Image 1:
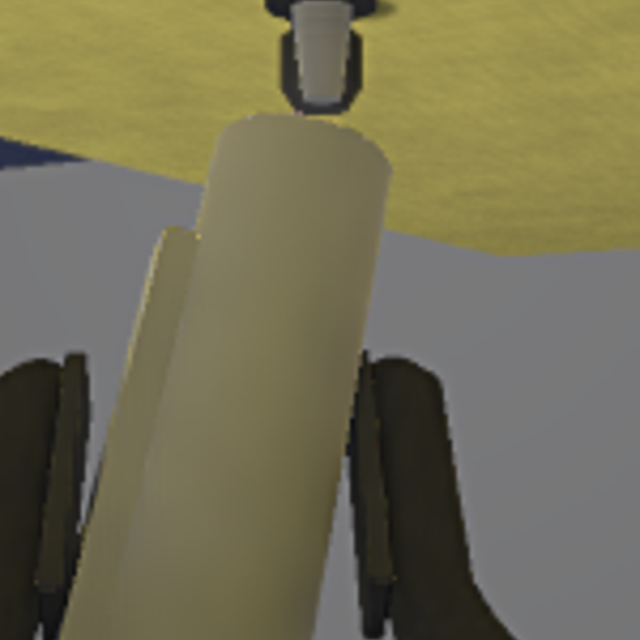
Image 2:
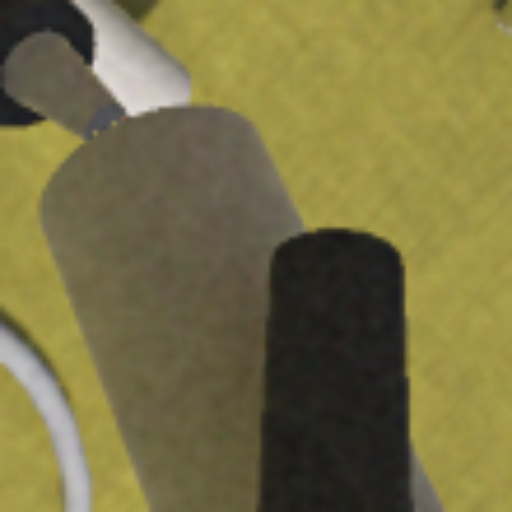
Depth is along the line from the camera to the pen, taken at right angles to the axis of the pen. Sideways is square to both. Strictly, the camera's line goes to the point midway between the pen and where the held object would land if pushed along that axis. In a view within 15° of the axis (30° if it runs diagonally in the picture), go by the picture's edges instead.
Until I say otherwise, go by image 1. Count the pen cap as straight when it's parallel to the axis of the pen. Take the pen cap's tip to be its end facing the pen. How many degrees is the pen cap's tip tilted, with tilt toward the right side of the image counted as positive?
10°
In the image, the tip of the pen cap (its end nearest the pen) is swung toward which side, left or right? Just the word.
right
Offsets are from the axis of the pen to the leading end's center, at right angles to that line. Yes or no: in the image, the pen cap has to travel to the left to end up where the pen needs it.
No
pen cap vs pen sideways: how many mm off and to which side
1.4 mm, left
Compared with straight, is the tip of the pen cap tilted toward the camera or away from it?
The tip is tilted 18° away from the camera.
